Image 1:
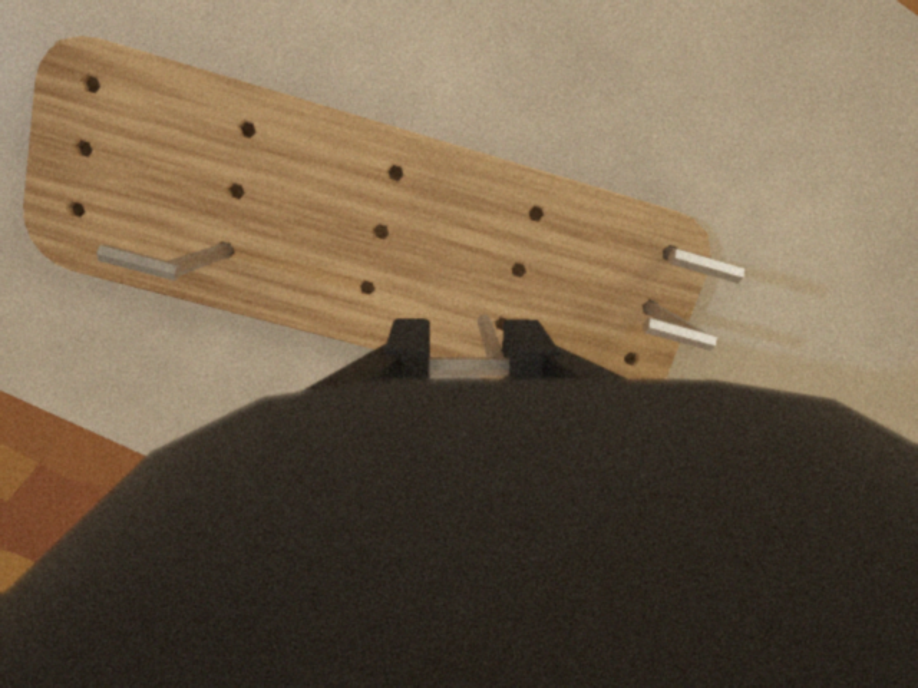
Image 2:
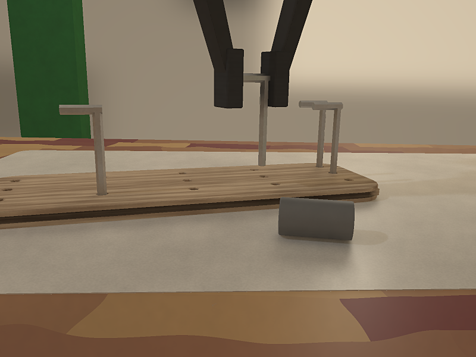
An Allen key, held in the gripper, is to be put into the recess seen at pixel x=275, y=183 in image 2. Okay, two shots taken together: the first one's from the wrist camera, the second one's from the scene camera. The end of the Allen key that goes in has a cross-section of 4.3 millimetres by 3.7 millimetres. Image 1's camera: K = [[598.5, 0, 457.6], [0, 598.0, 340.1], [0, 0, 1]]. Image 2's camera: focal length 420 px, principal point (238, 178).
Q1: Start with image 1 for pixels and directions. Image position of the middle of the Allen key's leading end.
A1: (484, 320)
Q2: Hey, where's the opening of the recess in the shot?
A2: (502, 324)
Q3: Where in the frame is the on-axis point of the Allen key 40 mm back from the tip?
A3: (496, 361)
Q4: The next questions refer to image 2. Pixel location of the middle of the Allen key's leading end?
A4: (261, 165)
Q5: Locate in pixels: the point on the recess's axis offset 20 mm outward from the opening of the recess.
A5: (276, 146)
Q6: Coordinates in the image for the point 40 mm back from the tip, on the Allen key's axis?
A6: (264, 86)
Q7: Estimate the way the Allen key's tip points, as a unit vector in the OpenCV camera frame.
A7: [-0.02, 0.97, 0.24]
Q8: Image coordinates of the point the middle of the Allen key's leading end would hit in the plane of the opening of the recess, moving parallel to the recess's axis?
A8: (261, 183)
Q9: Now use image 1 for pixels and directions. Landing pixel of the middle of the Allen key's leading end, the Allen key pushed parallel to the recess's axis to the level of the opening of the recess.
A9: (481, 313)
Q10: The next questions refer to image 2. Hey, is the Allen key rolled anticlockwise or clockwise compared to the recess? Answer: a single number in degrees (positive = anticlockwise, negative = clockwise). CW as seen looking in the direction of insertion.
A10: 15
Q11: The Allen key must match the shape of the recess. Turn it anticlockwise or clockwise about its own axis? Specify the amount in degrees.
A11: Clockwise, 15°
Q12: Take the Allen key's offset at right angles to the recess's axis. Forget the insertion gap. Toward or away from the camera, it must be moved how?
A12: Away from the camera
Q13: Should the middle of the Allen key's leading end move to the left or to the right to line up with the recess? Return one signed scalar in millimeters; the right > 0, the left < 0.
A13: 7.4
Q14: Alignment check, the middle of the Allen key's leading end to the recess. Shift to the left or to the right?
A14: Right
